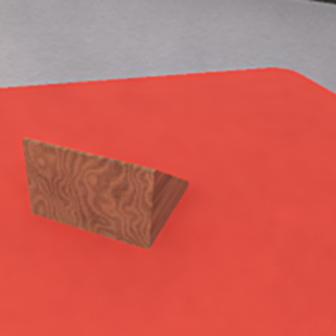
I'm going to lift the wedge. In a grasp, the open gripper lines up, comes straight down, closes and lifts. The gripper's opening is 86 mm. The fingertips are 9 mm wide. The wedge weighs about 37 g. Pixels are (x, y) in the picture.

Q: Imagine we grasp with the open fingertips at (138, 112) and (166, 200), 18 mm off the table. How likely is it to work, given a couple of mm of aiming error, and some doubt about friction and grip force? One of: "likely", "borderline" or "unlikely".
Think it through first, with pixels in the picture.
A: Way in: a finger hits the wedge at (158, 171).
Answer: unlikely
